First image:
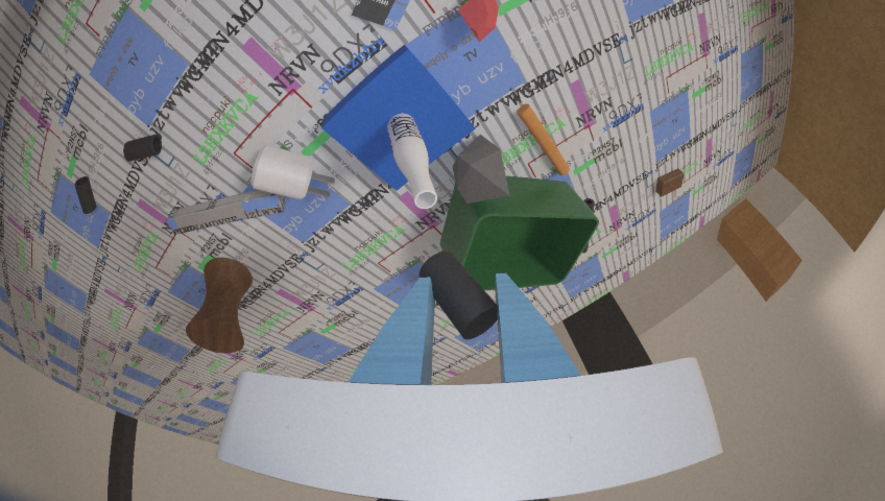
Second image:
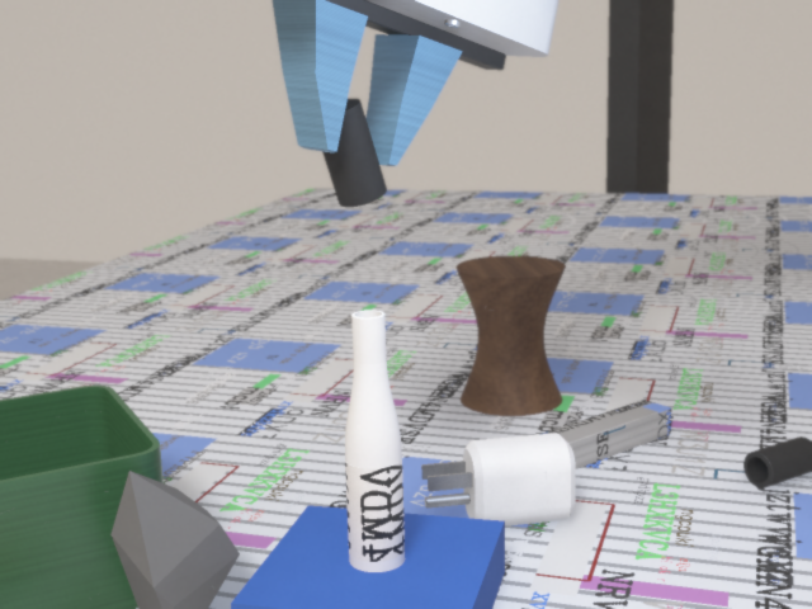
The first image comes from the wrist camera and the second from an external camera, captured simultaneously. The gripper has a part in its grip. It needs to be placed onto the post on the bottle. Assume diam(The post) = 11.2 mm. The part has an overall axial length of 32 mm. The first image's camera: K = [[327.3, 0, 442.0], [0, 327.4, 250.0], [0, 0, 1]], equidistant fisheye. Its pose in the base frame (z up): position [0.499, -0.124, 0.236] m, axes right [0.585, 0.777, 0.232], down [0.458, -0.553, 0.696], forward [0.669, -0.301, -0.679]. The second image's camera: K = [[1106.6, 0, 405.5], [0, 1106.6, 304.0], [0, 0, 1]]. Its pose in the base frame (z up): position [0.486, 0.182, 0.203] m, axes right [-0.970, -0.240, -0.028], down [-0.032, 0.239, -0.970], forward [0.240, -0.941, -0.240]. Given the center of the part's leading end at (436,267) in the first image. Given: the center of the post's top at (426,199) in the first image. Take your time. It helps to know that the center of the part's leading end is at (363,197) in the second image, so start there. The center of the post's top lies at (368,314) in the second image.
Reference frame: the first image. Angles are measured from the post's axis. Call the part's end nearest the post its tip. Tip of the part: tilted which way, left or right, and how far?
17° to the left

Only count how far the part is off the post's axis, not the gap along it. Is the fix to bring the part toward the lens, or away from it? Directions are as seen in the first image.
Toward the lens, 4.2 mm.

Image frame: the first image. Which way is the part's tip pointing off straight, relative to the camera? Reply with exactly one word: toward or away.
toward

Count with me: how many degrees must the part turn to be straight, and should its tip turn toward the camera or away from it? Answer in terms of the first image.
4 degrees, away from the camera.

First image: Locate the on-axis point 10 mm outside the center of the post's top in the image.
(430,212)

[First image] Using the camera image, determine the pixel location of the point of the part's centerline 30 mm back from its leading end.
(479,321)

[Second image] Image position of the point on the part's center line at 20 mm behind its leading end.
(345,141)

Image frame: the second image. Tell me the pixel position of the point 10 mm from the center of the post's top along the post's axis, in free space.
(367,285)

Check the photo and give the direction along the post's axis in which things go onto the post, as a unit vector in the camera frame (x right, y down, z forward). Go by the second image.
[0.03, 0.97, 0.24]

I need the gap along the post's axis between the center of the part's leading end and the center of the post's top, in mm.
38.7 mm

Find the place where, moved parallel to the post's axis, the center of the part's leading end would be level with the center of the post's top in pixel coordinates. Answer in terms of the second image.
(367,309)

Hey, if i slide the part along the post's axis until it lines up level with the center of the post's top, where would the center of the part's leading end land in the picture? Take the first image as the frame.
(419,209)

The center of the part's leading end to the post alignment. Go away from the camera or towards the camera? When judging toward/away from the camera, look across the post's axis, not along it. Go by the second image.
Towards

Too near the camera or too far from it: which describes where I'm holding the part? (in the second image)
Too far from it.
